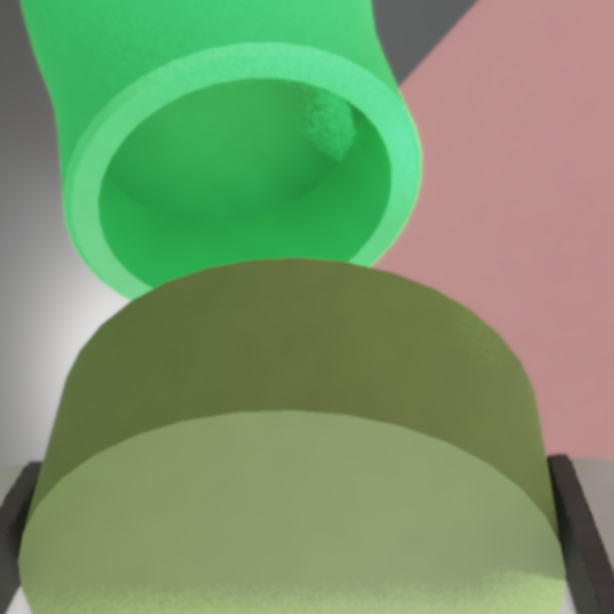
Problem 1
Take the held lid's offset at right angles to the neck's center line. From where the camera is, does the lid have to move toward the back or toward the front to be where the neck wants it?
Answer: front

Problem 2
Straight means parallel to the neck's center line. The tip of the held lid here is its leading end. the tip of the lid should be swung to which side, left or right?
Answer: left

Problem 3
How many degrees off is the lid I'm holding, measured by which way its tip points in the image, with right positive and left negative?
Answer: 12°

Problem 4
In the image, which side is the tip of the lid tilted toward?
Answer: Right

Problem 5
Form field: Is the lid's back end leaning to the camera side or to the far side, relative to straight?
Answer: The back end leans 6° to the camera side.

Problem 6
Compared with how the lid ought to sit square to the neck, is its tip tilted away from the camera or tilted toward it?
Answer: Away from the camera
